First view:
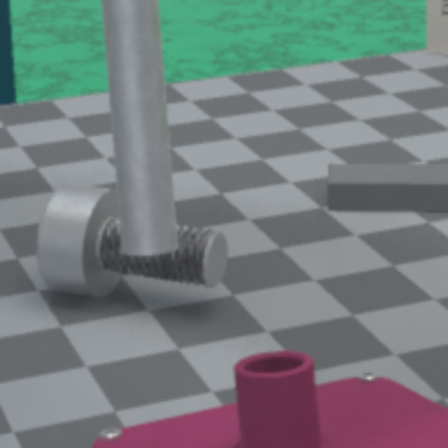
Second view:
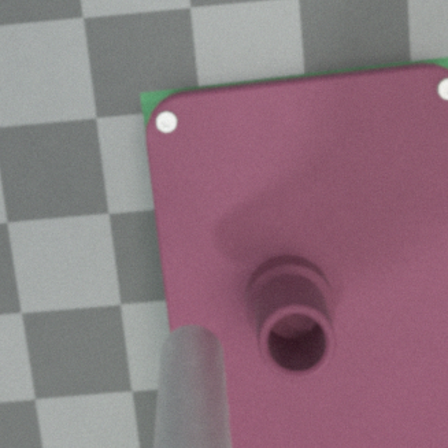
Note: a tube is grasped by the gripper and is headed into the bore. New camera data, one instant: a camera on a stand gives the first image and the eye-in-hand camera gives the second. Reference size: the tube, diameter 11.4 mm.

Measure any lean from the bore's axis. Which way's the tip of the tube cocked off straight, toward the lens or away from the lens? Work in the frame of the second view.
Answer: Away
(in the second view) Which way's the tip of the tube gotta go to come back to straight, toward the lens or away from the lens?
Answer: Toward
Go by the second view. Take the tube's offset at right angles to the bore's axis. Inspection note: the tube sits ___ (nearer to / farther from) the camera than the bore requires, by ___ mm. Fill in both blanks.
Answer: Nearer to, 10.1 mm
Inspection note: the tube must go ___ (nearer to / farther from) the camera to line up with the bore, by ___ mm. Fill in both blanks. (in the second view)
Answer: Farther from, 10.1 mm
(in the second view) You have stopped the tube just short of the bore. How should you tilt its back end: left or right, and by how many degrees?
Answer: Left, 2°
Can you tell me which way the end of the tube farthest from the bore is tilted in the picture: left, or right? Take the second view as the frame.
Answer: Right
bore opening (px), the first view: [273, 362]
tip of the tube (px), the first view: [150, 249]
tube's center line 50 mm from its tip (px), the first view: [129, 2]
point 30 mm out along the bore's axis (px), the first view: [258, 216]
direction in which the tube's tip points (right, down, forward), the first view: [0.08, 1.00, 0.05]
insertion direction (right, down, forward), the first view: [0.10, 0.99, 0.09]
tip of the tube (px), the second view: [191, 356]
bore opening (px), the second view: [297, 344]
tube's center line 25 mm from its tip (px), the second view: [192, 425]
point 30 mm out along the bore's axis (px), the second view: [311, 421]
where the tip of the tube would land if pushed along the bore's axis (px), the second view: [195, 301]
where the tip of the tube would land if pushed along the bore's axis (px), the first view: [162, 368]
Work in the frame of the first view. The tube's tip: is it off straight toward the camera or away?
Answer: Toward, by 2°.
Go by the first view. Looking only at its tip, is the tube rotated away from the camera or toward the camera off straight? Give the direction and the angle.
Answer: Toward the camera, 2°
